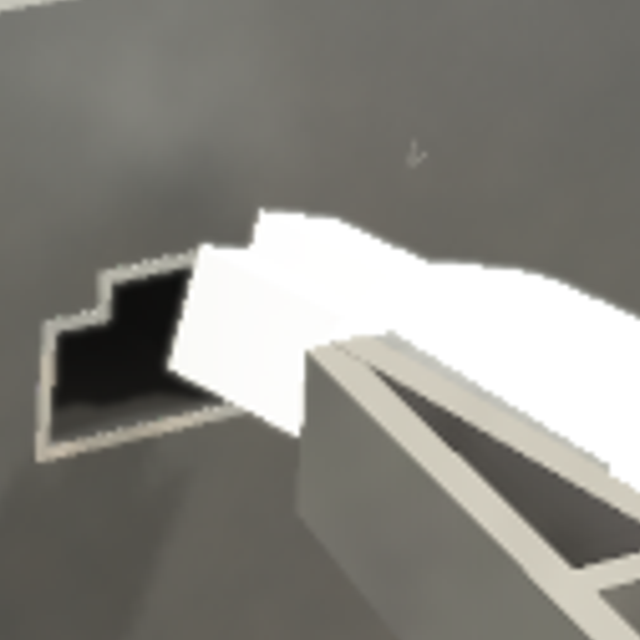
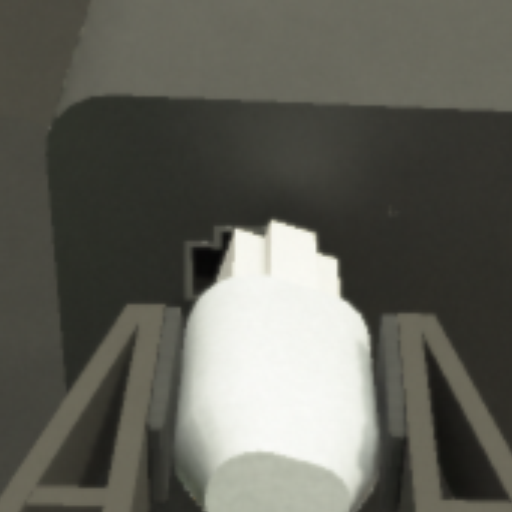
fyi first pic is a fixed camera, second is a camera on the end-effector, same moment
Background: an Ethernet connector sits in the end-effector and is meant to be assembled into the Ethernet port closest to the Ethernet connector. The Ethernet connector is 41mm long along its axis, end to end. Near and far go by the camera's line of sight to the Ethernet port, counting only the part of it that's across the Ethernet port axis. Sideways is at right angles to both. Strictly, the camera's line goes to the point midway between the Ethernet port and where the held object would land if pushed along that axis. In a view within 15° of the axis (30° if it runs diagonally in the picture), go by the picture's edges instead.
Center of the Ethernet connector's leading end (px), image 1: [268, 315]
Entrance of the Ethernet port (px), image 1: [145, 368]
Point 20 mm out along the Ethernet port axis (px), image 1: [357, 532]
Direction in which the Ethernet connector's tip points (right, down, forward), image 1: [-0.51, -0.35, 0.79]
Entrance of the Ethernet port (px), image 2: [243, 273]
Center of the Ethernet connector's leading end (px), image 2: [276, 268]
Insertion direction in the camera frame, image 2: [0.02, -0.61, 0.80]
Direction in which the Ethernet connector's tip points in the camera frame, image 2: [-0.02, -0.51, 0.86]
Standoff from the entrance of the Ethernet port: 5 mm
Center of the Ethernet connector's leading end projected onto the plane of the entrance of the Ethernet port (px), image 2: [278, 240]
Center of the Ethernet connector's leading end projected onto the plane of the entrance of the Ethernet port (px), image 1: [212, 274]
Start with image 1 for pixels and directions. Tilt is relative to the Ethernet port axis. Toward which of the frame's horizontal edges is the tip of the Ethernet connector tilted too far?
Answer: Toward the bottom edge
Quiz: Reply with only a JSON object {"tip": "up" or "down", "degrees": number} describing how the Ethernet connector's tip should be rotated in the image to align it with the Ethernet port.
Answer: {"tip": "up", "degrees": 6}
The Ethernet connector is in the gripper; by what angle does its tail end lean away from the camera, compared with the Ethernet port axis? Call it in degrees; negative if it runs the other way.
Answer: -3
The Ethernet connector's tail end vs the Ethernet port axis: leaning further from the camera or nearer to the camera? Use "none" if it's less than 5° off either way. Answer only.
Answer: none
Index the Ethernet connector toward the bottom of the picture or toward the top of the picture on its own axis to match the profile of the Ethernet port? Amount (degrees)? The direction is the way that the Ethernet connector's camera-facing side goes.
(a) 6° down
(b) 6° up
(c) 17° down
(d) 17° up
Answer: c
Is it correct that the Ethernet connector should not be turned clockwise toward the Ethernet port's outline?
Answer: Yes
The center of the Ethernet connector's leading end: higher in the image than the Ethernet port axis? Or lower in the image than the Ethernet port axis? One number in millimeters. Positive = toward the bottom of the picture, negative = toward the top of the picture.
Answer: -6
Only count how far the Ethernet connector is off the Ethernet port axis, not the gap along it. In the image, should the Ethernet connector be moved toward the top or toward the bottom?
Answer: Bottom
